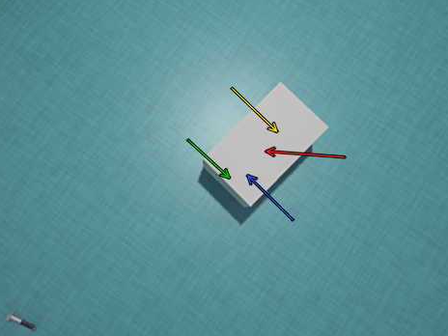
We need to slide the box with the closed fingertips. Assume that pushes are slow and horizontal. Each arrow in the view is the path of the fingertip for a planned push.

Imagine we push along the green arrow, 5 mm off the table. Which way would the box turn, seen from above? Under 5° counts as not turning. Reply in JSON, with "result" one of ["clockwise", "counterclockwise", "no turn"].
{"result": "counterclockwise"}
